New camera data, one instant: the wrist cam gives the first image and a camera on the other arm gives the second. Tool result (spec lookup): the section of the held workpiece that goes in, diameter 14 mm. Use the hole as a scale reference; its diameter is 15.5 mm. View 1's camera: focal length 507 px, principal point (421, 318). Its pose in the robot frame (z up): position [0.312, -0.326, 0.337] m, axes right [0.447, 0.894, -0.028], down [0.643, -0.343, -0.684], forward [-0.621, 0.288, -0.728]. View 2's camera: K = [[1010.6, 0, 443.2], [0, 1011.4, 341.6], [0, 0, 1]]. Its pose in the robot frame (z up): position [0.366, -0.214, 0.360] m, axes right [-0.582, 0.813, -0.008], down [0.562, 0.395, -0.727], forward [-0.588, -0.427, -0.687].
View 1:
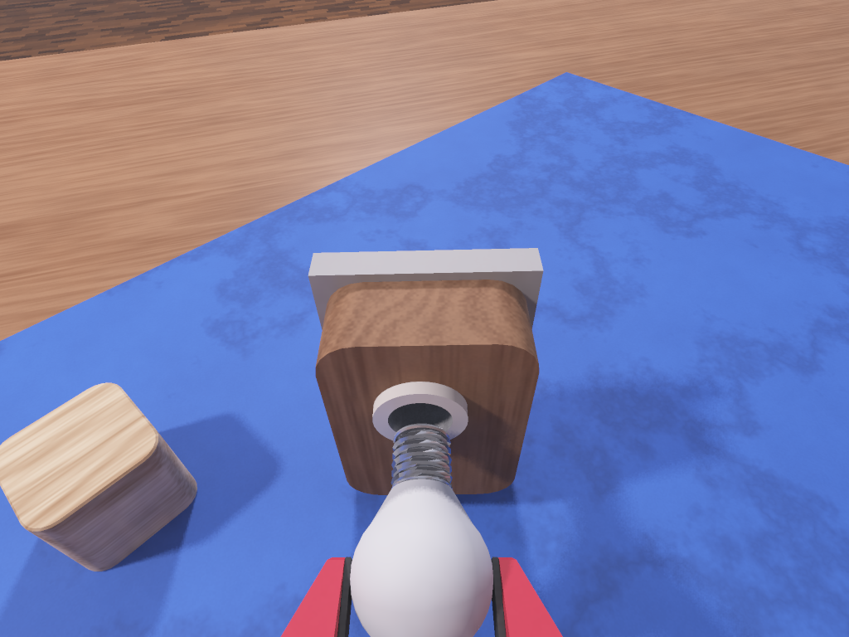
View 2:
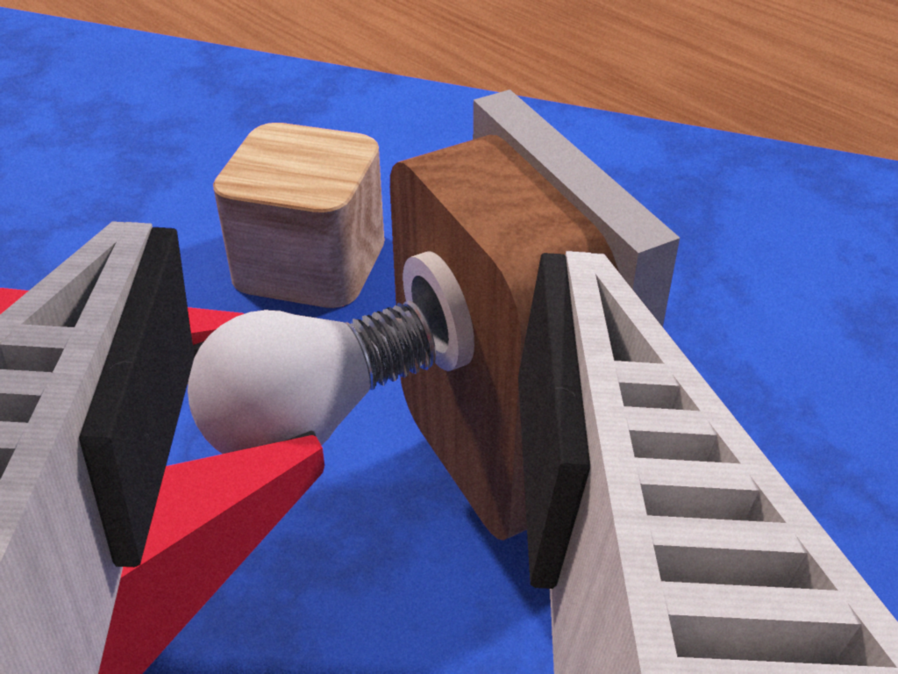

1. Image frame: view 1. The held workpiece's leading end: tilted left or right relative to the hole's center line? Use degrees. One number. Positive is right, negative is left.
0
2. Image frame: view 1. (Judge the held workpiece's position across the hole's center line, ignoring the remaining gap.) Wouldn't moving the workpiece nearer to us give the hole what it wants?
Yes
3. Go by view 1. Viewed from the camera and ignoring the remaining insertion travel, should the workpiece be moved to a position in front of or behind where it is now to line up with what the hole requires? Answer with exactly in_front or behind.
in_front
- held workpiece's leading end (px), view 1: (421, 437)
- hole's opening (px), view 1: (420, 421)
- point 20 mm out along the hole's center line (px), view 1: (420, 503)
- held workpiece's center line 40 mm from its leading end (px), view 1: (421, 627)
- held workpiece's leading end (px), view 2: (420, 333)
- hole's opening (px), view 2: (429, 314)
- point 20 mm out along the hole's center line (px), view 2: (332, 349)
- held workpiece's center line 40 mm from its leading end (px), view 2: (220, 406)
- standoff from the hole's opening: 0.2 cm
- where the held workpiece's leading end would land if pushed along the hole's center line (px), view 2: (430, 329)
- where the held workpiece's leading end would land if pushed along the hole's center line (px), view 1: (421, 429)
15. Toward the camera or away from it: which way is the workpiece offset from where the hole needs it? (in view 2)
Away
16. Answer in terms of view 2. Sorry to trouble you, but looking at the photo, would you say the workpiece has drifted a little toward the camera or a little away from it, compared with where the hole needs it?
away
